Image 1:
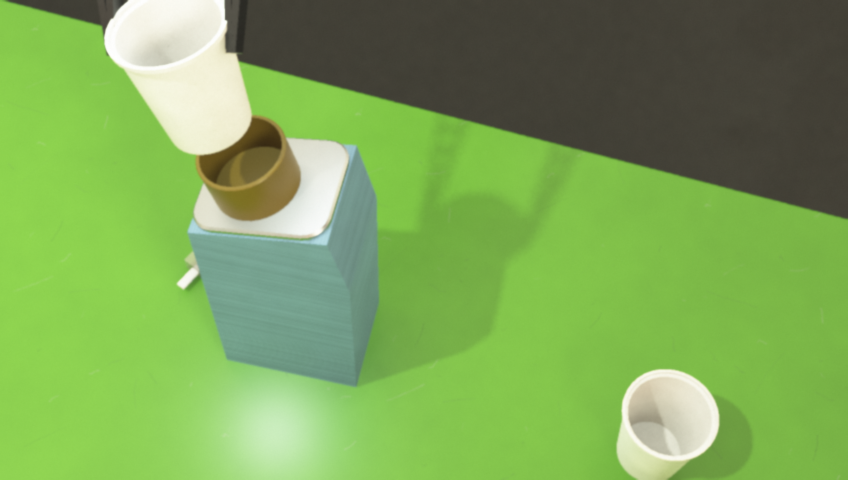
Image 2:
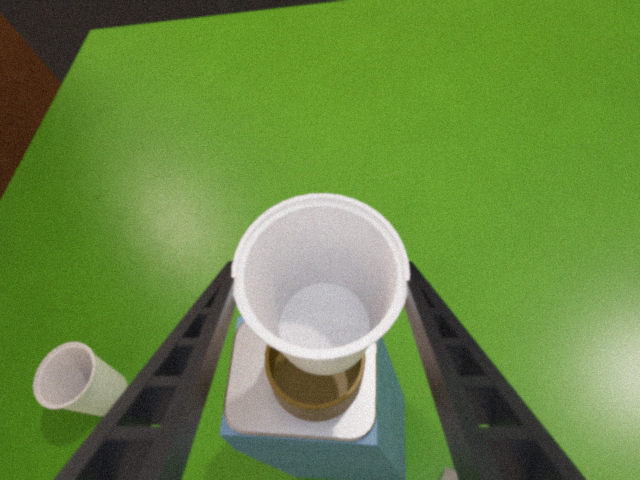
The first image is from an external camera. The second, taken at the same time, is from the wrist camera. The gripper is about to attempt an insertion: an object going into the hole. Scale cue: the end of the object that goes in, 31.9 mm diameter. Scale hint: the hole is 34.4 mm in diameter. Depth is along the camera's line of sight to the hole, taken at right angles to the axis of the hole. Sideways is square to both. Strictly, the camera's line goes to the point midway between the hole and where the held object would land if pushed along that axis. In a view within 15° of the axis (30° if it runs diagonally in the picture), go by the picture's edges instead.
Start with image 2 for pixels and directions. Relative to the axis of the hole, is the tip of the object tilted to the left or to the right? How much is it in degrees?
right, 1°

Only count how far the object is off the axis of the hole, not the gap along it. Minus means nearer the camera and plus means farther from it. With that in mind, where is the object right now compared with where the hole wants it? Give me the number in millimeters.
+3 mm

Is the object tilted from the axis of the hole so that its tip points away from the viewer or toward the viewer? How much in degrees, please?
away, 5°

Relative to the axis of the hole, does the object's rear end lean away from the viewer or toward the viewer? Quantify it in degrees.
toward, 5°

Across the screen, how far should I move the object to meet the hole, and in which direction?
4 mm to the left
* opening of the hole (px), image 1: [240, 151]
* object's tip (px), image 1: [210, 122]
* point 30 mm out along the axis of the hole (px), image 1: [214, 103]
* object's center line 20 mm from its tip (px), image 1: [193, 85]
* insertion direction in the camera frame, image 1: [0.19, 0.53, 0.83]
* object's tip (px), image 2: [324, 326]
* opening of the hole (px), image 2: [315, 357]
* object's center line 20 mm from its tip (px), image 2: [322, 307]
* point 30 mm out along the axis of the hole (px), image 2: [313, 327]
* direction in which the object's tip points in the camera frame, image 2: [0.03, 0.43, 0.90]
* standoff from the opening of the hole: 23 mm
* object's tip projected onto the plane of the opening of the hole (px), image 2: [324, 348]
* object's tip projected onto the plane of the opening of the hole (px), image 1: [230, 158]

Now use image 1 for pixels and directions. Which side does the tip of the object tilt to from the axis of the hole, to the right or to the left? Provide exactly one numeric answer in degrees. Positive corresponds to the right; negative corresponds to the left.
-3

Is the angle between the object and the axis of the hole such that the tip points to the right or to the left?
left
